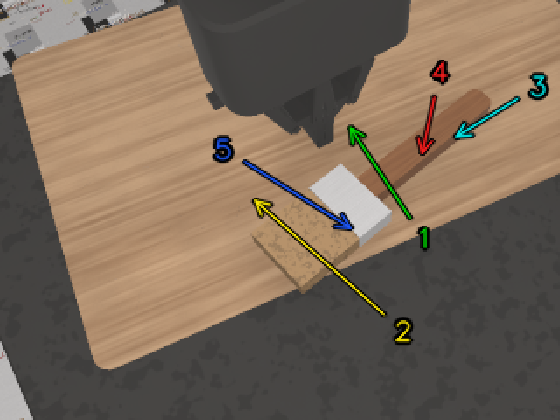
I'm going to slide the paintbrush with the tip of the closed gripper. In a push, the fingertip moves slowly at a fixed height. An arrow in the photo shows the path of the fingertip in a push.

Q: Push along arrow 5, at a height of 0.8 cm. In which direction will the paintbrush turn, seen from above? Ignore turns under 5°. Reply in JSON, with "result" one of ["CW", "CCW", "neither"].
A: {"result": "CCW"}
